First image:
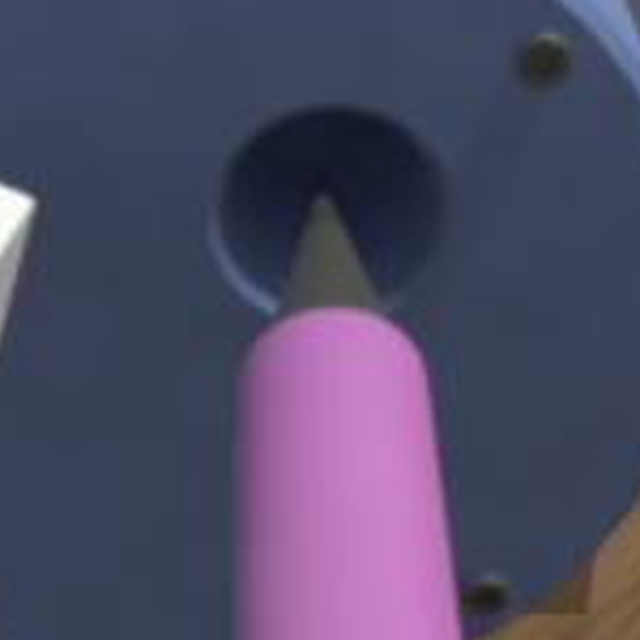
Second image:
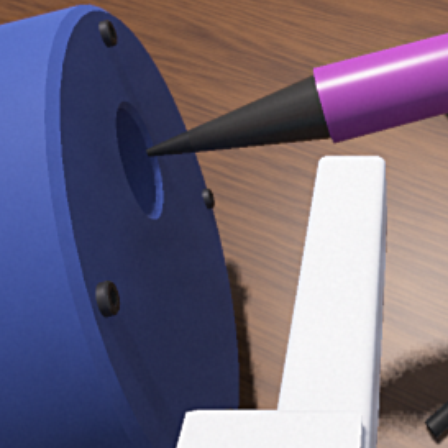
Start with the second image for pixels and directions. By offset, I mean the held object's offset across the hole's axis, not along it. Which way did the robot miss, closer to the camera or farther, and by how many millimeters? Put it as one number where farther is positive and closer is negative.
-4 mm

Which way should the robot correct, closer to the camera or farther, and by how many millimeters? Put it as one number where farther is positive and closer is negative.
+4 mm

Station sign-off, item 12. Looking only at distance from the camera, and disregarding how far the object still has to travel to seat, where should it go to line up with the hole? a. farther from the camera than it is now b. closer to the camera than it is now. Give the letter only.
a

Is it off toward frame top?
Yes

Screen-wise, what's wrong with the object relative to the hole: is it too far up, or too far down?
It's too far up on the screen.

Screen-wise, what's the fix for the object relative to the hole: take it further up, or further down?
Take it further down on the screen.
